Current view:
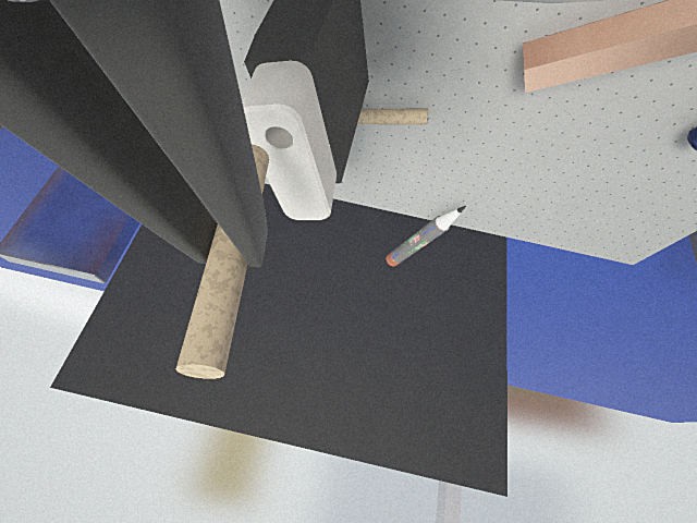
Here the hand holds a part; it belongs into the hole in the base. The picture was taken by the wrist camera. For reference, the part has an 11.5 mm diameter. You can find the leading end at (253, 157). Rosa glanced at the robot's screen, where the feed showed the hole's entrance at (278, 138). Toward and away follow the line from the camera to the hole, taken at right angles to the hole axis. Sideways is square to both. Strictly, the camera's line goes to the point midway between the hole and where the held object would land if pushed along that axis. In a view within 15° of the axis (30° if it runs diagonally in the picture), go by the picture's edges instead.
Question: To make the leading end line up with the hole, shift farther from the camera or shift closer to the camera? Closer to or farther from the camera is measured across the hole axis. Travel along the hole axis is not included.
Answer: Farther
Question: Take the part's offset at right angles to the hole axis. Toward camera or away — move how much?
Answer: 8.1 mm away from the camera.
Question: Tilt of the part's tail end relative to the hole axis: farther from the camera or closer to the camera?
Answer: Closer
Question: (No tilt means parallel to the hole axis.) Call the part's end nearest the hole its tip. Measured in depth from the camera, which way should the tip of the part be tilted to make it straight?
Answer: Toward the camera
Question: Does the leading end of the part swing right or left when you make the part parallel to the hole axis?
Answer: Right
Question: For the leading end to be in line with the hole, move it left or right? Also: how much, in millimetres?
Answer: Right, 7.2 mm
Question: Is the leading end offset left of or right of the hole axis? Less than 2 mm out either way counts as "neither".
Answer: Left
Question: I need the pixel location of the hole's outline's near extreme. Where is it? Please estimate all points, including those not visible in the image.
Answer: (282, 128)
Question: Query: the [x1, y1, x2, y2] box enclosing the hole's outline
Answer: [264, 127, 292, 149]
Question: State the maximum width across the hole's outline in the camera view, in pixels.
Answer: 29 px
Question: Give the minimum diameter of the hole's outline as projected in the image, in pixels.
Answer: 20 px
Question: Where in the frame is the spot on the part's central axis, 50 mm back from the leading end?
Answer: (226, 268)
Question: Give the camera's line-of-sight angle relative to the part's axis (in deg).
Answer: 42 degrees
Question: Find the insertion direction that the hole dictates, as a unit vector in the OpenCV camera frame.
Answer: [0.11, -0.87, 0.47]
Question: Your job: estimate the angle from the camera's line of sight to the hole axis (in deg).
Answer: 45 degrees
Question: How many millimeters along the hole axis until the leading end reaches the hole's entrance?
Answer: 21.3 mm
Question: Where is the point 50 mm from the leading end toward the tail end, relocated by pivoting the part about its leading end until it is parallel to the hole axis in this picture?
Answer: (216, 276)
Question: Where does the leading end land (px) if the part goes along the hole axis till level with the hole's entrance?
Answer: (266, 118)
